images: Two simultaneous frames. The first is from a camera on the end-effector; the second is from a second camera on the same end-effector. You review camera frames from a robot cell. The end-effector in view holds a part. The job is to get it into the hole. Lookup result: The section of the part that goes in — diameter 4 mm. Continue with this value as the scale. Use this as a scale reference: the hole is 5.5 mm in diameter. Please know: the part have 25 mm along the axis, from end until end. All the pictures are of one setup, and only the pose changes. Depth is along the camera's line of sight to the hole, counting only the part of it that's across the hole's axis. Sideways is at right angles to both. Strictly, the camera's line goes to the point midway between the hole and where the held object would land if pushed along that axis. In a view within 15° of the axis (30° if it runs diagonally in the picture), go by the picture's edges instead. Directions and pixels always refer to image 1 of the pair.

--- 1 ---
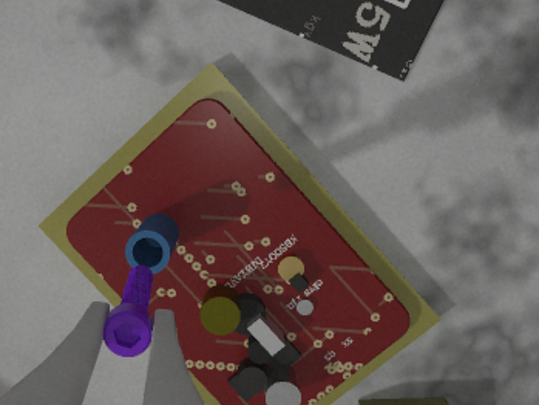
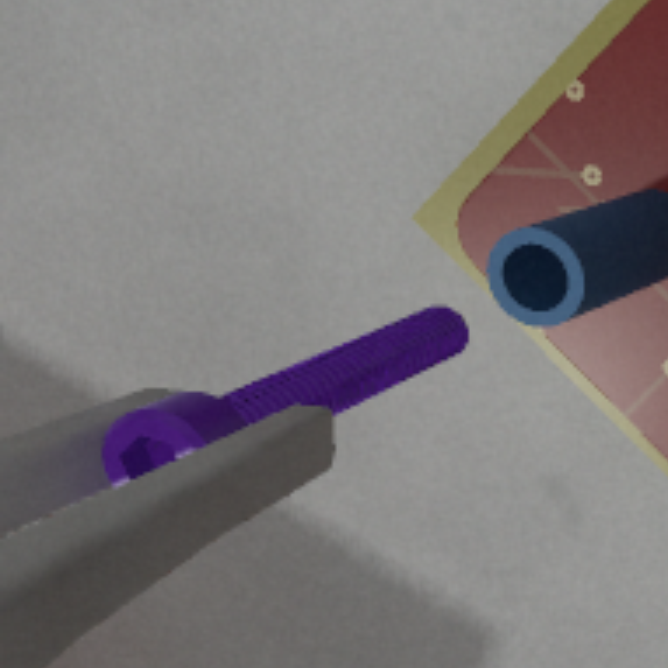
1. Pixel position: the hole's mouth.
[147, 252]
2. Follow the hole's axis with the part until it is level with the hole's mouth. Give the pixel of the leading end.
[150, 259]

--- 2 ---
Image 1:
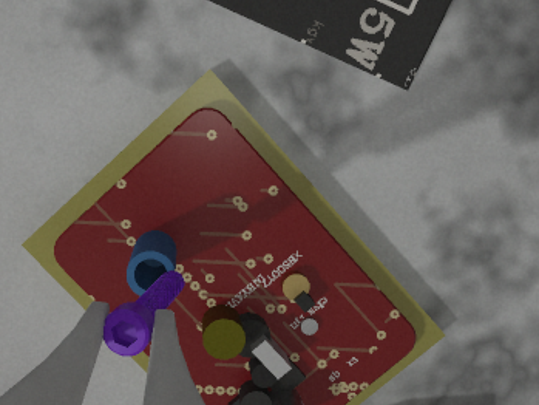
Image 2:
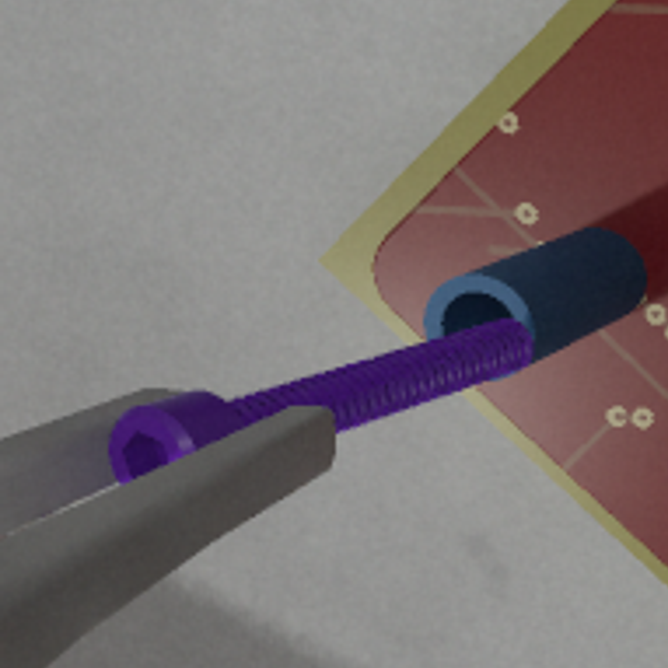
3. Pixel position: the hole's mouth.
[150, 275]
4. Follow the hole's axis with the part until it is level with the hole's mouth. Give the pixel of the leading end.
[173, 278]

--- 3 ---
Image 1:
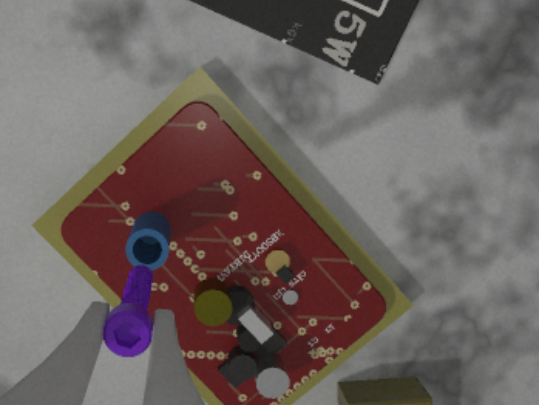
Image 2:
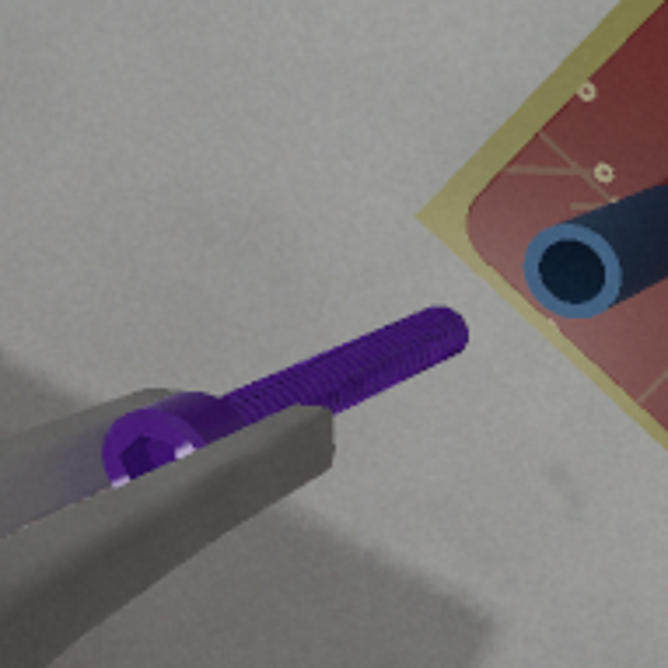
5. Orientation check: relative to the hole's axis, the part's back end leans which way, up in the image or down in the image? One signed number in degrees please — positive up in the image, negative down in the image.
0.0
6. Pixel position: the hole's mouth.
[147, 250]
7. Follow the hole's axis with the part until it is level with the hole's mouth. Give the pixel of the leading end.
[147, 250]

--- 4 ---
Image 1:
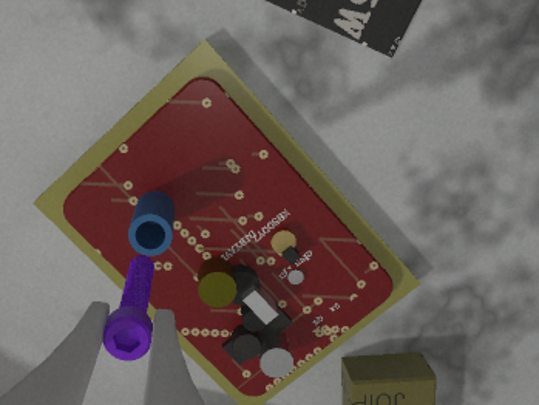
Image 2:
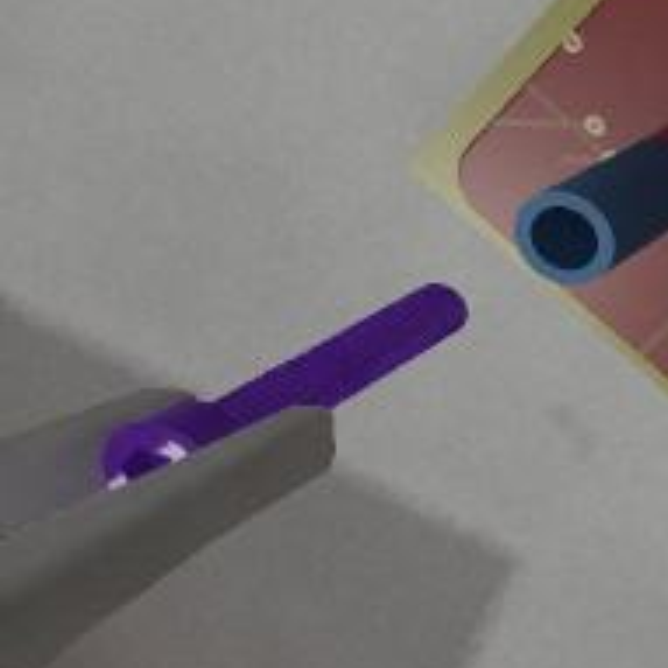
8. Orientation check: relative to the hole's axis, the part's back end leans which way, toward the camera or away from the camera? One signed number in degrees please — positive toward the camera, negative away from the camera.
0.0
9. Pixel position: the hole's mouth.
[150, 235]
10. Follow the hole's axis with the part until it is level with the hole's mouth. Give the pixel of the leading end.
[148, 235]

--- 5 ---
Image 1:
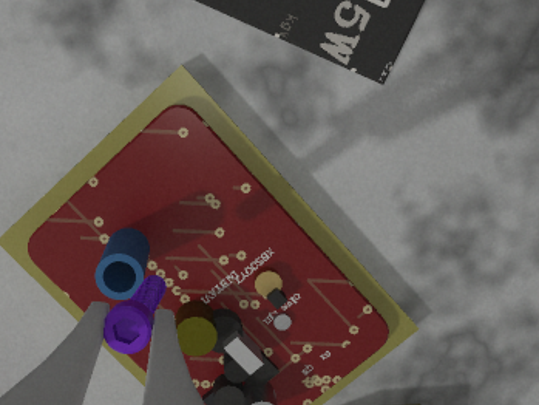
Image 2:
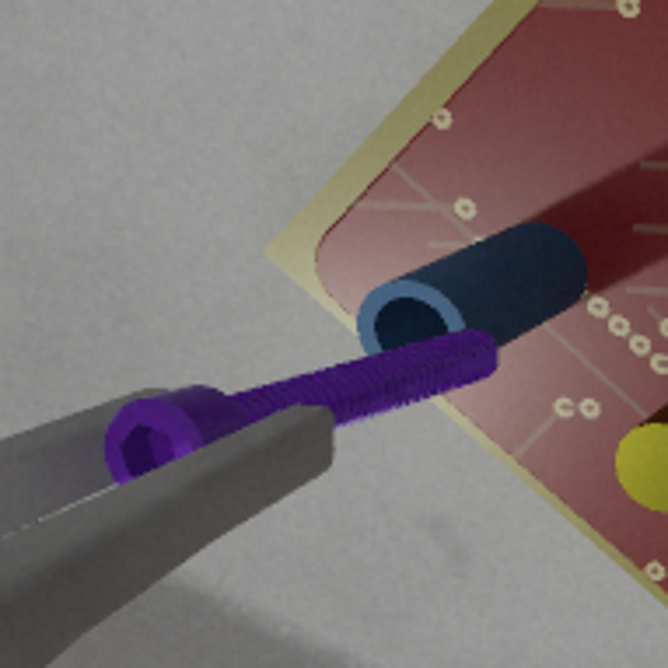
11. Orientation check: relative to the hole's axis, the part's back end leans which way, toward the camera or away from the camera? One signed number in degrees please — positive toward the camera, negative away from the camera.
6.0
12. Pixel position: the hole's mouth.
[119, 277]
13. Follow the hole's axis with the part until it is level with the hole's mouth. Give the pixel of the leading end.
[155, 281]
